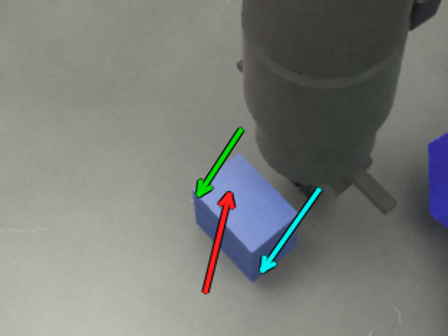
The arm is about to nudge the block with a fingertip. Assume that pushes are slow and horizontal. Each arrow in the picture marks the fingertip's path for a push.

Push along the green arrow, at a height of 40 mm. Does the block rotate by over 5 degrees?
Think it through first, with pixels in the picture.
The push goes from (240, 130) to (199, 194).
In the picture, it goes mostly down.
The center of mass is at (245, 218). Projected to the push's height, it's at (245, 206).
The push's line passes left of the center of mass.
Pushing down, left of the center of mass, turns it counterclockwise.
Answer: Yes.
